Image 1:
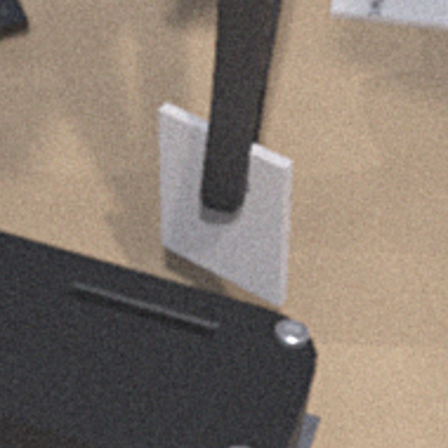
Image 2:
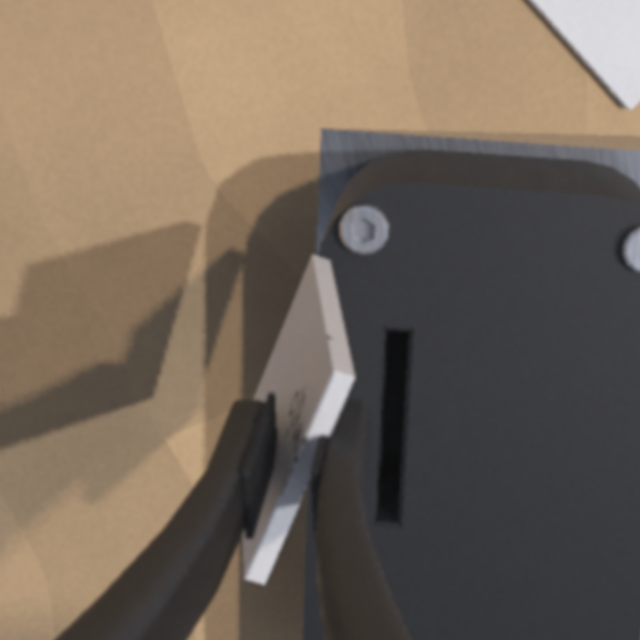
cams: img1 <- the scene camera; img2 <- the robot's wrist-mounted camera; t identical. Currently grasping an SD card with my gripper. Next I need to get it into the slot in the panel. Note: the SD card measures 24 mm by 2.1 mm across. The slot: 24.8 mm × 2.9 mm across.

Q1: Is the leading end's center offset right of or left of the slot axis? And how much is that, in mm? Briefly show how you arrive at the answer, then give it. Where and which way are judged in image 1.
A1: Leading end at (222, 272), slot at (142, 310)
Gap along the axis ≈ 2.1 mm
Pushed straight in, it lands at (221, 281)
Its miss has a component of 73.5 px right
Scale that way ≈ 5.99 px/mm
Offset = 73.5 / 5.99 = 12.3 mm
Answer: 12.3 mm right
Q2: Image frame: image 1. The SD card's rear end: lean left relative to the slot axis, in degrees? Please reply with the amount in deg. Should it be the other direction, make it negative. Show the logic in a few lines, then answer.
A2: Leading end at (222, 272)
10 mm back along its center line: (223, 231)
If it were straight, that would be at (231, 226)
The difference has a component of 7.1 px left
At about 6.11 px/mm, that's 7.1 / 6.11 = 1.2 mm
Its rear end leans asin(1.2 / 10) = 7° that way, so its leading end points right
Answer: 7
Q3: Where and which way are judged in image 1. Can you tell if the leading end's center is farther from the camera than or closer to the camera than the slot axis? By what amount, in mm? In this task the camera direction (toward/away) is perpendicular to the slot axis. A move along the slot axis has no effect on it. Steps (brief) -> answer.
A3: Image 1: leading end at (222, 272), slot at (142, 310)
Image 2: leading end at (283, 349), slot at (391, 430)
Let g be the gap along the axis, d the offset away from image 1's camera, and s the offset to the right in image 1
s ≈ 12.3 mm
In image 1 it looks 8.5 mm out along the axis: 0.76 g + 0.65 d - 0.02 s = 8.5
In image 2 it looks -13.6 mm across the axis (right is positive): -0.97 d - 0.25 s = -13.6
Solving: g = 2.2 mm, d = 10.9 mm
Answer: 10.9 mm farther
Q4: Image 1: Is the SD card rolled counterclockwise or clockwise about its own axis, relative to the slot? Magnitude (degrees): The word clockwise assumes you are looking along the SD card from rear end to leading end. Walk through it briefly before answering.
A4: Across its leading end, its midline runs from (165, 242) to (282, 303)
Matched to the slot, that would run from (155, 257) to (292, 287)
So it's rolled about 19° clockwise
Answer: 19° clockwise
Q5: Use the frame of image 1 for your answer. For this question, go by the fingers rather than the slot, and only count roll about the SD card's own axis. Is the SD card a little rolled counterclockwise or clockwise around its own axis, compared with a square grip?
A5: clockwise
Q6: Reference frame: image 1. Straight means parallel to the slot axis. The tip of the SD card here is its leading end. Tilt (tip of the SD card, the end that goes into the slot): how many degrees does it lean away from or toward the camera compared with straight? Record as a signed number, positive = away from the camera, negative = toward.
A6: 8°
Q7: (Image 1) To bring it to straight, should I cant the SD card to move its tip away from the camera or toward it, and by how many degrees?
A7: Tip toward the camera, 8°
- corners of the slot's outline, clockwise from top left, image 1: (75, 284), (216, 326), (211, 336), (69, 294)
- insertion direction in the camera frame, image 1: [-0.01, 0.79, 0.61]
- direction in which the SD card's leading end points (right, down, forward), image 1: [0.14, 0.71, 0.69]
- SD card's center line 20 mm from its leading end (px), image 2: (291, 426)
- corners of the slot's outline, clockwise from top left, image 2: (384, 330), (409, 332), (398, 524), (374, 523)
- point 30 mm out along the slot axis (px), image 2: (378, 538)
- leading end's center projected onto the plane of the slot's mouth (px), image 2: (285, 343)
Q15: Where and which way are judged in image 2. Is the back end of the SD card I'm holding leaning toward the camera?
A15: No.
